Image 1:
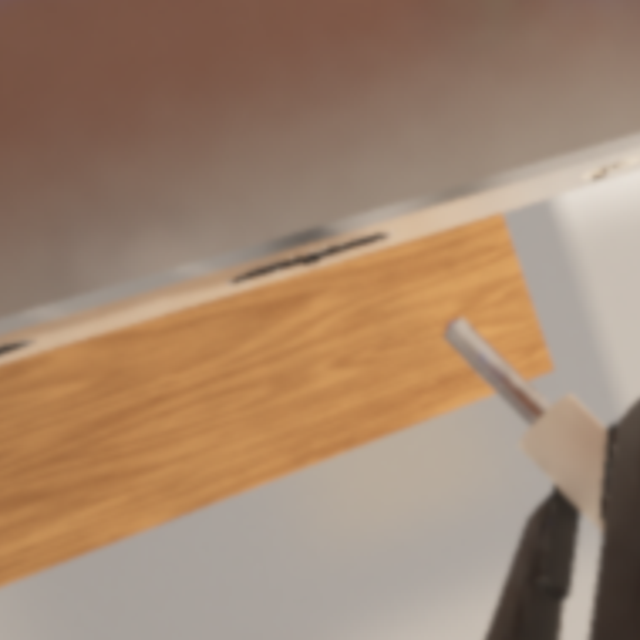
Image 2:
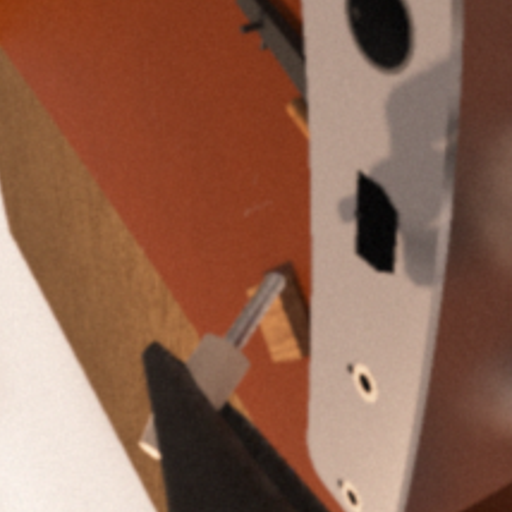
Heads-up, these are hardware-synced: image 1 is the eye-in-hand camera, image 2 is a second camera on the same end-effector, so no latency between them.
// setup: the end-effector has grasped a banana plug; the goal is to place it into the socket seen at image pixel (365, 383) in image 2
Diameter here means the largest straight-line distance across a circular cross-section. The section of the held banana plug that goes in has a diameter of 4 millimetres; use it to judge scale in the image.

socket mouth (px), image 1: (611, 167)
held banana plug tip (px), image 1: (451, 325)
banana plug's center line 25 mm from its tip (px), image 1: (581, 457)
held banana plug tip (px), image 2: (277, 276)
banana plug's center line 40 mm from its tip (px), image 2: (159, 447)
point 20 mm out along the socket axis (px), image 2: (283, 421)
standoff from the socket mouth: 12.5 mm
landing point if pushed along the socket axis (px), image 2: (330, 255)
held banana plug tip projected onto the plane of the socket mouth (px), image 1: (418, 234)

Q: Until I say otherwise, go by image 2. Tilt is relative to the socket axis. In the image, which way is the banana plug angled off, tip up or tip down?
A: Tip up

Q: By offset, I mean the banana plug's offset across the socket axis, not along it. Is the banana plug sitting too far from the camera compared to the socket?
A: No

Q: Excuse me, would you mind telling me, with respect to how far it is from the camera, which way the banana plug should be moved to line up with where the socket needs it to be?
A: Farther from the camera

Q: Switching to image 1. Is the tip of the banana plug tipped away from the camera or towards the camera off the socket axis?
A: away

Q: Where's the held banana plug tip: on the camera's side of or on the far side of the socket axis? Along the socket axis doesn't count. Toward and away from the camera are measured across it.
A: far side

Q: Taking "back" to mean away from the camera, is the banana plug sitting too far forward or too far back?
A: too far back
